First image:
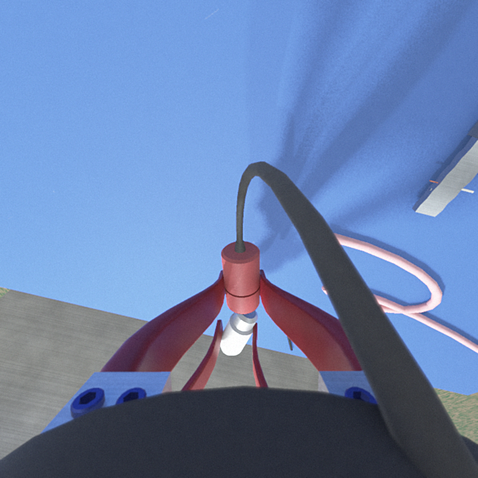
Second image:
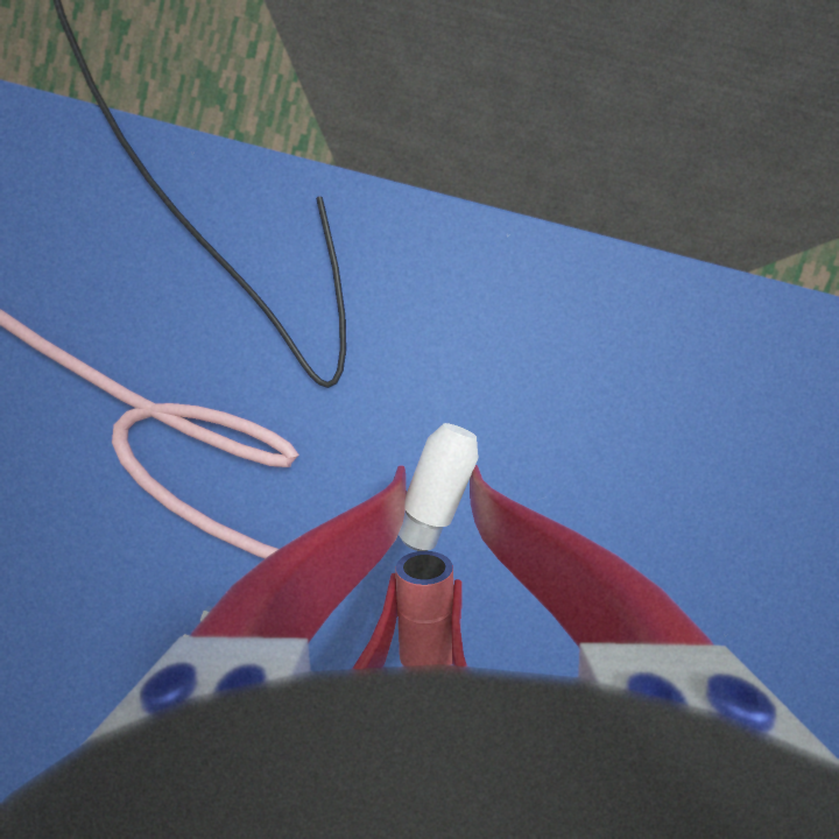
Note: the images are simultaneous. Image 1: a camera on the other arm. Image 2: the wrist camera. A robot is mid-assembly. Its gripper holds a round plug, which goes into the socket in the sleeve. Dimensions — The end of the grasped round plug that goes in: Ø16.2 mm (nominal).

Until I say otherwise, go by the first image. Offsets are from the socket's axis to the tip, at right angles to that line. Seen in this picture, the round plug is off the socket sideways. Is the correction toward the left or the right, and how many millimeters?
Toward the left, 3.4 mm
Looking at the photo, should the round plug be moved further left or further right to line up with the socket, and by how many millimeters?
Further left, 3.4 mm
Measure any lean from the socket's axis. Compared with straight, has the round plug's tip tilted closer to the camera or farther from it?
Closer to the camera.
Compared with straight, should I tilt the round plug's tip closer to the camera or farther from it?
Farther from the camera.
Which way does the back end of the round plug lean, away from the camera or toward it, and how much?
Away from the camera, 3 degrees.
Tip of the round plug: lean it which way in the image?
Left
